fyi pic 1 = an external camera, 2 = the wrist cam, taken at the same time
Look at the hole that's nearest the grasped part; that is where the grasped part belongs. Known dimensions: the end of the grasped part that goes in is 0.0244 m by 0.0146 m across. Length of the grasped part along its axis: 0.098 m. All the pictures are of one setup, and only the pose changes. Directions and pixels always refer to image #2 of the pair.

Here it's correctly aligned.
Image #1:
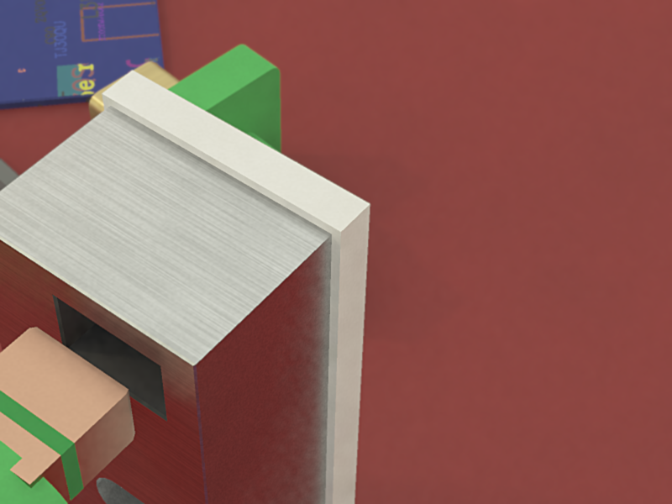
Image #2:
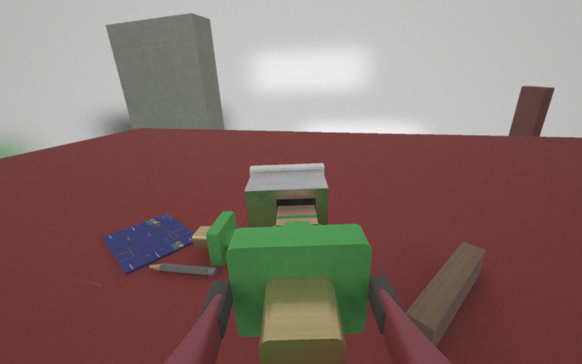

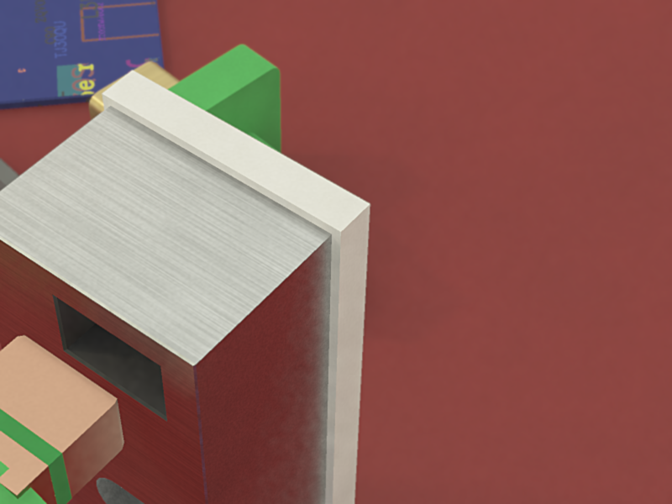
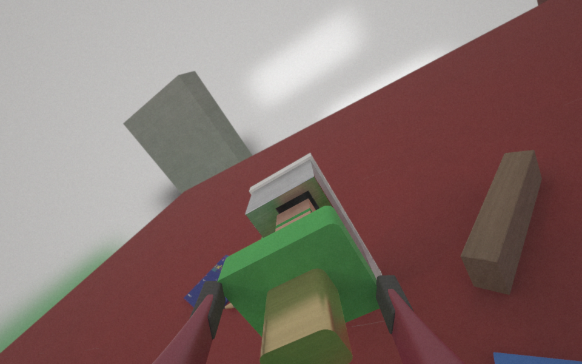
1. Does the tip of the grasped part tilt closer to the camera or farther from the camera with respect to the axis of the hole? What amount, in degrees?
0°
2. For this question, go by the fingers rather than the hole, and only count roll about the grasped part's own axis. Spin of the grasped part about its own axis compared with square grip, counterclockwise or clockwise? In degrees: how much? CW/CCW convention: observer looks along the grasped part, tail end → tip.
counterclockwise, 29°
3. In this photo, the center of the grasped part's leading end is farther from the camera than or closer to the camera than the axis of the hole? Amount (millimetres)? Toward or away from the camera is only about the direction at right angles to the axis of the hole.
closer, 0.9 mm
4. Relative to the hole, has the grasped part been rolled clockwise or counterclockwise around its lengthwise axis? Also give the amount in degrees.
0°
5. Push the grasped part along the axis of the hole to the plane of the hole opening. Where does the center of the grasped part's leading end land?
(297, 207)
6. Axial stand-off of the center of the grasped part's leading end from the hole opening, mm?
9.7 mm

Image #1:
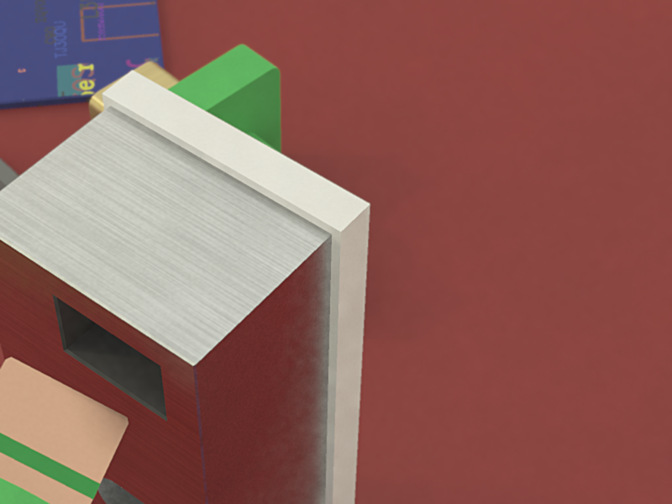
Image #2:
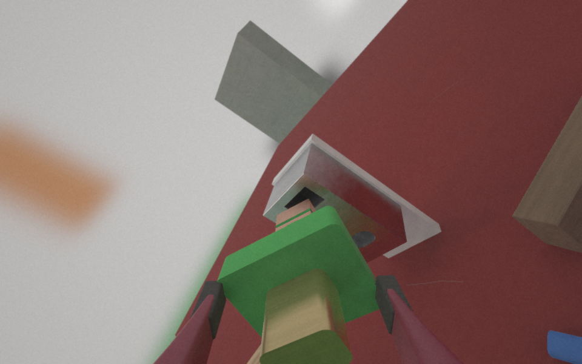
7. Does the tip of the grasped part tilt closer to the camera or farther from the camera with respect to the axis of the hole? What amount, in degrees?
farther, 20°
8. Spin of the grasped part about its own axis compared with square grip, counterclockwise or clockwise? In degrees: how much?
counterclockwise, 28°
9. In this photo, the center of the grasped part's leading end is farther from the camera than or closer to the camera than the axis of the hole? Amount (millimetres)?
closer, 3.2 mm
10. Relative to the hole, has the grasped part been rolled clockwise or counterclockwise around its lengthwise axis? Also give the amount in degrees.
clockwise, 24°
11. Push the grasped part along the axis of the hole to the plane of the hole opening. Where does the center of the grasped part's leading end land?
(301, 199)
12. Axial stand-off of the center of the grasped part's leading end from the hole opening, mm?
15.1 mm
